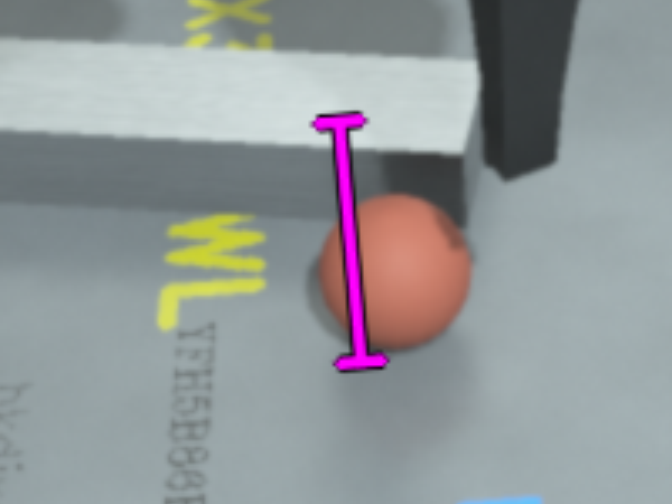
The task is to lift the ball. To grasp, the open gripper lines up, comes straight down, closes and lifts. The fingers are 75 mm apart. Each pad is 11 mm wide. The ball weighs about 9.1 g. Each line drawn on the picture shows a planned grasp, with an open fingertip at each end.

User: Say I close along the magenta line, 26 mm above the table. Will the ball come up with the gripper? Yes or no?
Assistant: No
